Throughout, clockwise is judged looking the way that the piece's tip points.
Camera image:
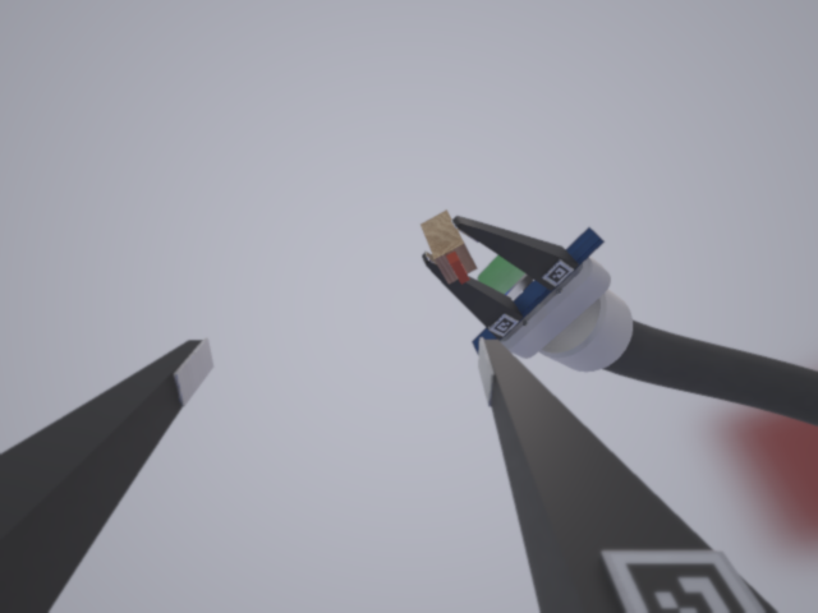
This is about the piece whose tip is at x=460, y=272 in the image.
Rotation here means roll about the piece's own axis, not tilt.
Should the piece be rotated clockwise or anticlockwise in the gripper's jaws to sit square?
clockwise
